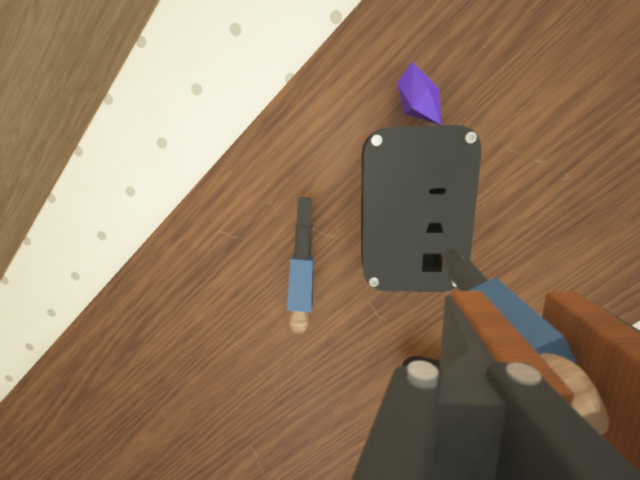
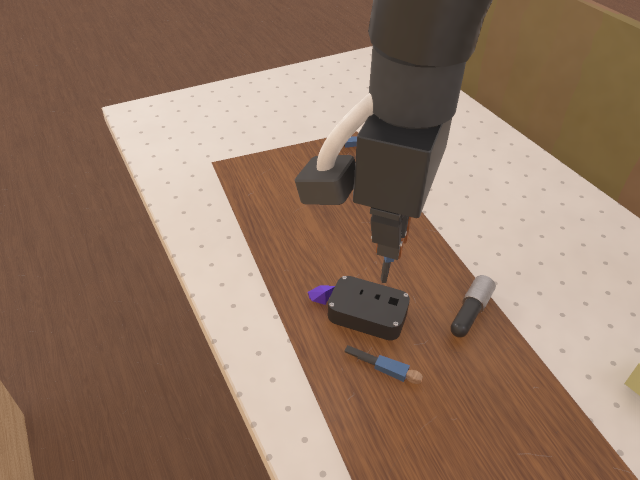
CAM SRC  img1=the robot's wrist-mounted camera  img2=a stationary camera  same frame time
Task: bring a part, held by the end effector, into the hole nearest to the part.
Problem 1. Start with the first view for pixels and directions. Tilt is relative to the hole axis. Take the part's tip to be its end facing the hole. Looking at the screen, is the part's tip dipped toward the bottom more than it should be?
No
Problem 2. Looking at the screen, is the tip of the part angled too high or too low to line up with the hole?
Too high
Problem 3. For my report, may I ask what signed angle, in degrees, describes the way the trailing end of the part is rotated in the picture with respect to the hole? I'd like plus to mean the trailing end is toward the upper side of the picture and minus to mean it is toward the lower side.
-3°
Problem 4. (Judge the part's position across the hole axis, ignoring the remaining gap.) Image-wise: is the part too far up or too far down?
Too far down
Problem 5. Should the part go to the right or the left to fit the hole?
It should go to the right.
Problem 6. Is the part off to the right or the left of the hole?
It's off to the left.
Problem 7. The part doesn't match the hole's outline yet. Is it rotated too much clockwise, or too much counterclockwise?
It's rotated too much counterclockwise.
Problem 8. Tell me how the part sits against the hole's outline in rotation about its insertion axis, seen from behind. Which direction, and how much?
Counterclockwise, 31 degrees
